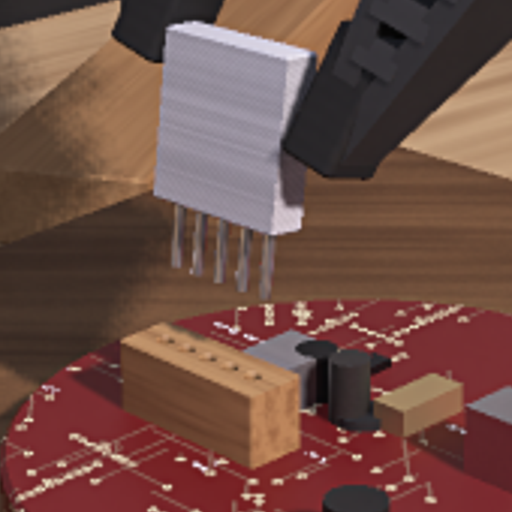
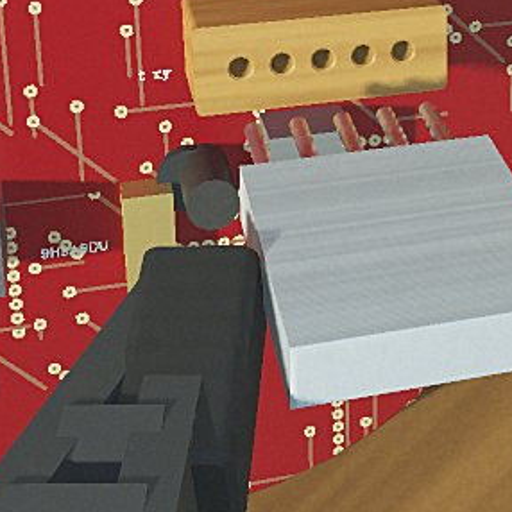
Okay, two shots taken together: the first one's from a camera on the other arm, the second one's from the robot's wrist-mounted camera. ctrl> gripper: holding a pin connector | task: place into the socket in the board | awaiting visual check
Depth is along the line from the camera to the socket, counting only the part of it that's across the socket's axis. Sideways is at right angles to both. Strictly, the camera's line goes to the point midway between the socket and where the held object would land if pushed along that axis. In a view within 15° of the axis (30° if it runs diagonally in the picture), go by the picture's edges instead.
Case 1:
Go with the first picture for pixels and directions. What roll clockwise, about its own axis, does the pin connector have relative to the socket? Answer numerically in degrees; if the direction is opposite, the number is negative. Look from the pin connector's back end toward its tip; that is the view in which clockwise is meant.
0

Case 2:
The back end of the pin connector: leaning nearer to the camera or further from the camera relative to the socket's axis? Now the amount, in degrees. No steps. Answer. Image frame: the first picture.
6° further

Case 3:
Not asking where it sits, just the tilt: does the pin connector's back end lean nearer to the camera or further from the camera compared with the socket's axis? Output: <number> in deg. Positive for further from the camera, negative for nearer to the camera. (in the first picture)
6

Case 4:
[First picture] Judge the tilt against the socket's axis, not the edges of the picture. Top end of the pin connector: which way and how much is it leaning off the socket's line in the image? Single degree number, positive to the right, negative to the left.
5°

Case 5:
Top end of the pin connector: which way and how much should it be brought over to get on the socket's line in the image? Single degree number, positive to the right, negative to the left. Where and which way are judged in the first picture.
-5°

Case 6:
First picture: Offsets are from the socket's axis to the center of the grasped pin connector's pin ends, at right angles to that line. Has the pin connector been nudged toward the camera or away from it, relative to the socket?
Away from it

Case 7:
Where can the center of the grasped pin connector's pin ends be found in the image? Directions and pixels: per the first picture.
(219, 281)

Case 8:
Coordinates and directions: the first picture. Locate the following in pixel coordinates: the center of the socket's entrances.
(207, 357)

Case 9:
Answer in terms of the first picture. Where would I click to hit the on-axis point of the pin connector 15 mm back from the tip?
(230, 154)

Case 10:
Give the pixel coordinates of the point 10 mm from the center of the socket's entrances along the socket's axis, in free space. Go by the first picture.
(206, 278)

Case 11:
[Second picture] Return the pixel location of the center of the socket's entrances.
(323, 60)

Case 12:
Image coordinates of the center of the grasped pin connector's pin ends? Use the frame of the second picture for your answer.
(341, 119)

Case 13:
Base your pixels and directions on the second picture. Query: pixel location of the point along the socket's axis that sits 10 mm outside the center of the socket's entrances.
(348, 104)

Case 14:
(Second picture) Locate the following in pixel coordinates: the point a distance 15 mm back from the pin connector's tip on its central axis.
(389, 229)

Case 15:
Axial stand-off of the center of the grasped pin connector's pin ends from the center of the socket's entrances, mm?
9 mm

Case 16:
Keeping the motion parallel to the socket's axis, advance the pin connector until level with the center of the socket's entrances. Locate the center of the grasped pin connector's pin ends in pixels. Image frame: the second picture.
(318, 77)

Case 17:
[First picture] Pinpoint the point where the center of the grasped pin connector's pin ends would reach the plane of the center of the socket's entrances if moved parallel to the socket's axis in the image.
(220, 355)

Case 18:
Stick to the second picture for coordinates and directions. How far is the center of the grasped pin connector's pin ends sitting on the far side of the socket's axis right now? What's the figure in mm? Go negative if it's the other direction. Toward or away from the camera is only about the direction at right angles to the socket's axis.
1

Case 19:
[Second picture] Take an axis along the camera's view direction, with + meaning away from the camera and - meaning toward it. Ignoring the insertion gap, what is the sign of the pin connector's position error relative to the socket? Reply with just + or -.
+
